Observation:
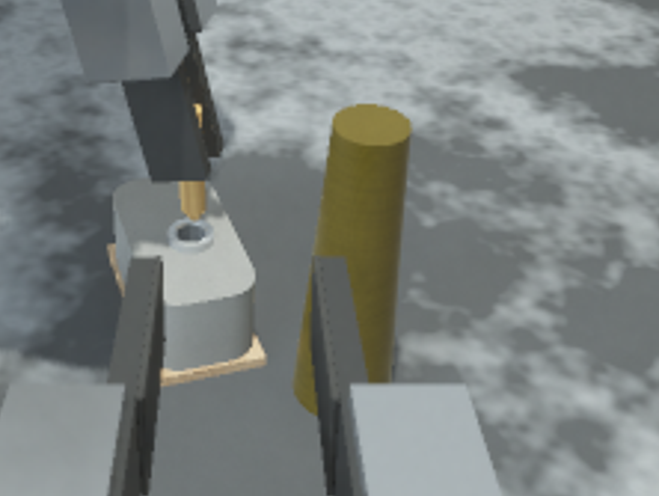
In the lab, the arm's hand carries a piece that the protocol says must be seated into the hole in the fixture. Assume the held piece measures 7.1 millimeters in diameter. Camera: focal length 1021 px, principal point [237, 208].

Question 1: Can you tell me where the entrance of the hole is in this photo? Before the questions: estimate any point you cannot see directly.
[191, 232]

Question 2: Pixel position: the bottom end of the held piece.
[194, 220]

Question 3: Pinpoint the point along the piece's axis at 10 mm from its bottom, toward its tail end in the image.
[192, 190]

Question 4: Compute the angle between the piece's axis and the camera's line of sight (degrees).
54 degrees

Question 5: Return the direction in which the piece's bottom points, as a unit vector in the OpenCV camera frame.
[0.02, 0.81, 0.58]

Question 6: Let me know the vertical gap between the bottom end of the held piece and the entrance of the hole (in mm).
1.9 mm

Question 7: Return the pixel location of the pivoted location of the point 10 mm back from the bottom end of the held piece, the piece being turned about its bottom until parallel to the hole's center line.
[194, 191]

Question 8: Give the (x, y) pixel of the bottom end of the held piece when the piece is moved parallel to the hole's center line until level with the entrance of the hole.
[194, 225]

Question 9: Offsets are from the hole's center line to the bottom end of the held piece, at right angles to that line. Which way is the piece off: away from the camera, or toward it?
away

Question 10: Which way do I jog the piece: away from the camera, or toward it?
toward
